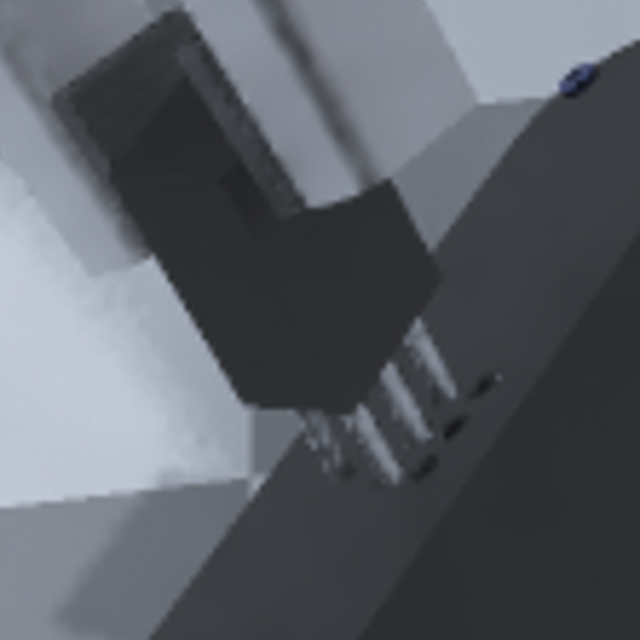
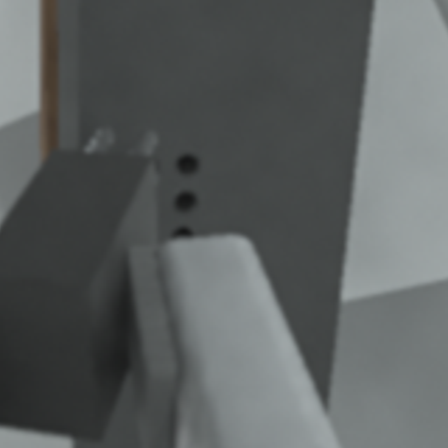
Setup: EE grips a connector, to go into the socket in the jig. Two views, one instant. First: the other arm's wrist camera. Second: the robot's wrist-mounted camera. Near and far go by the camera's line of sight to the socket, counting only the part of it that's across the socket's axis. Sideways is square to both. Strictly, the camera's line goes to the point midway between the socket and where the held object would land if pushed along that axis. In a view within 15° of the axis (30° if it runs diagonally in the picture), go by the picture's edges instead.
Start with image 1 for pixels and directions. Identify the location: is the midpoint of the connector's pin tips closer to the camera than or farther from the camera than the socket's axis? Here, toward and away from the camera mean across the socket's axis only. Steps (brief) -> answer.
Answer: Image 1: leading end at (395, 433), socket at (435, 430)
Image 2: leading end at (128, 175), socket at (165, 202)
Let g be the gap along the axis, d the offset away from image 1's camera, and s the offset to the right in image 1
s ≈ -2.7 mm
In image 1 it looks 2.0 mm out along the axis: 0.93 g + 0.36 d = 2.0
In image 2 it looks -3.0 mm across the axis (right is positive): 0.64 d - 0.77 s = -3.0
Solving: g = 5.2 mm, d = -7.9 mm
So: closer
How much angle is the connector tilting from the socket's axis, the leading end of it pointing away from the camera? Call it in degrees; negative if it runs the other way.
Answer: 17
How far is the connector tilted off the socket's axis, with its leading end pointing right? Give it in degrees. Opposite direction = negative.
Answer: -11
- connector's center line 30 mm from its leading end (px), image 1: (248, 171)
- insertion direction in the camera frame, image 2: [-0.06, -0.37, 0.93]
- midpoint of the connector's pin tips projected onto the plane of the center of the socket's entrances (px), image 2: (123, 156)
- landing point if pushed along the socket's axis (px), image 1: (435, 476)
